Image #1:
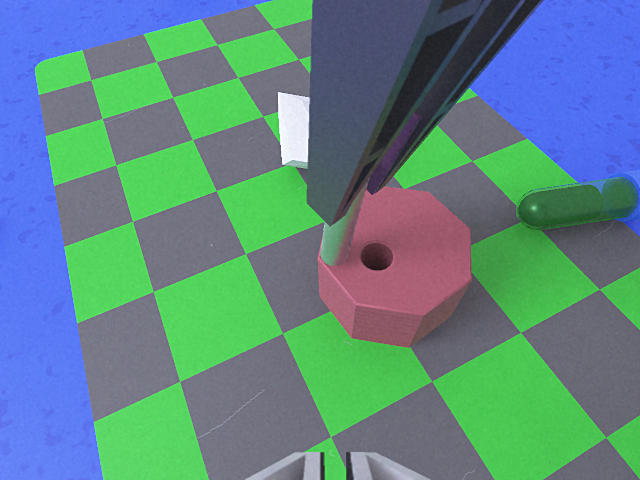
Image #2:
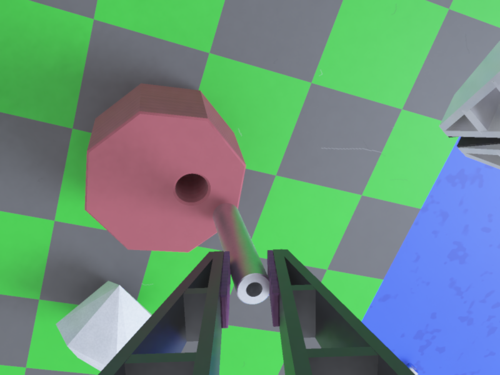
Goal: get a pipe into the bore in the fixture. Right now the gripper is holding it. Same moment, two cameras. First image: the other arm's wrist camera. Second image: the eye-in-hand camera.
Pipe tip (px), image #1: (334, 253)
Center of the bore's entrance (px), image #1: (376, 255)
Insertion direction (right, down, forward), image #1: [0.02, 0.56, 0.83]
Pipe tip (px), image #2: (226, 215)
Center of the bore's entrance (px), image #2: (191, 189)
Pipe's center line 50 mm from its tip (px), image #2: (253, 286)
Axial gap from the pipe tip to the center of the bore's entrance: 3 mm
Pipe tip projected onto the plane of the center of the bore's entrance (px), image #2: (225, 211)
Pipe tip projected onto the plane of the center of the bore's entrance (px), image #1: (334, 257)

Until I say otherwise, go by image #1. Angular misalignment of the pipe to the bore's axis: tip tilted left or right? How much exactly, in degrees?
Left, 5°

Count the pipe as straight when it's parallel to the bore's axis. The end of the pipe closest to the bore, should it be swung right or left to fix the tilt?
It should be swung right.

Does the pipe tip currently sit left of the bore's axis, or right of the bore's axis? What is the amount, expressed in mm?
Left, 15 mm

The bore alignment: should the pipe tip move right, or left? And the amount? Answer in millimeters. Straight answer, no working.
Right, 15 mm

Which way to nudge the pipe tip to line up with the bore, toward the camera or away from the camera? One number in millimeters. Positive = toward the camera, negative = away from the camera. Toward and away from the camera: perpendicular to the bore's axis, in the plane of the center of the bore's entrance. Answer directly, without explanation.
-3

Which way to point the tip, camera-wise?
Toward the camera.

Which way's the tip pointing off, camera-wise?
Away from the camera.

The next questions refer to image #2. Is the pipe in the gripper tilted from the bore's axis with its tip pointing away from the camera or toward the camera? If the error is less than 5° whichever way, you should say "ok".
Away

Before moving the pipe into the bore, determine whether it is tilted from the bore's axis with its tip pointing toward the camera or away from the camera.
Away
